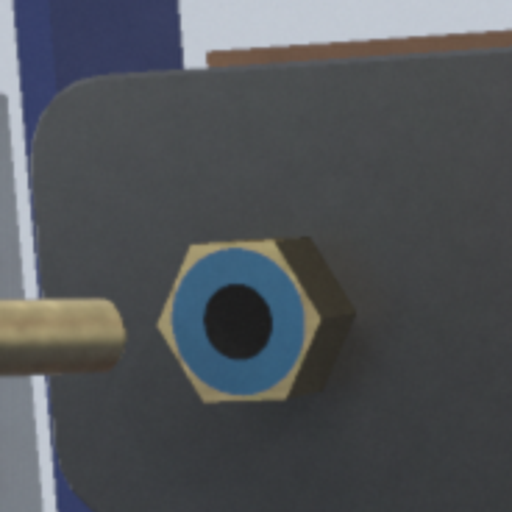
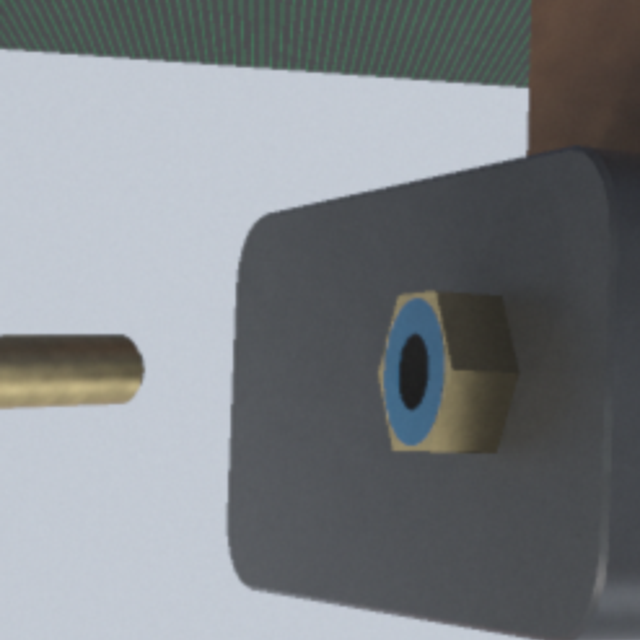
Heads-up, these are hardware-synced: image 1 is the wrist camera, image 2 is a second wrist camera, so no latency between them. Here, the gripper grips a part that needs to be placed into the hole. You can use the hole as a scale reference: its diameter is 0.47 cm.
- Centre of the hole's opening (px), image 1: (238, 321)
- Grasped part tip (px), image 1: (110, 335)
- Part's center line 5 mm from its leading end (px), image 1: (26, 337)
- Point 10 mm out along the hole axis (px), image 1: (141, 336)
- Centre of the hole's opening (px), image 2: (413, 371)
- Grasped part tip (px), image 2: (128, 368)
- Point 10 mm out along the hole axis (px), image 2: (250, 363)
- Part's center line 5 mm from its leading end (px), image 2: (50, 370)
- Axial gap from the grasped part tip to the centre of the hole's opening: 16.2 mm
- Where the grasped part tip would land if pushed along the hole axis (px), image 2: (398, 381)
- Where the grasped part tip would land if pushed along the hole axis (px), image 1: (270, 311)
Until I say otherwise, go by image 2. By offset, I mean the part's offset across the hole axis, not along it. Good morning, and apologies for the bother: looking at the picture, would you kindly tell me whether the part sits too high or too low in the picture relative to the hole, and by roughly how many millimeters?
Too low, by 0.6 mm
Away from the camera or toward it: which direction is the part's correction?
Toward the camera.
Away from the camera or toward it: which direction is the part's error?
Away from the camera.
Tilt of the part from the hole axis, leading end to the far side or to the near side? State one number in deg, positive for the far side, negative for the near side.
20.2
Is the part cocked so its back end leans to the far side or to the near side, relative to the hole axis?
Near side
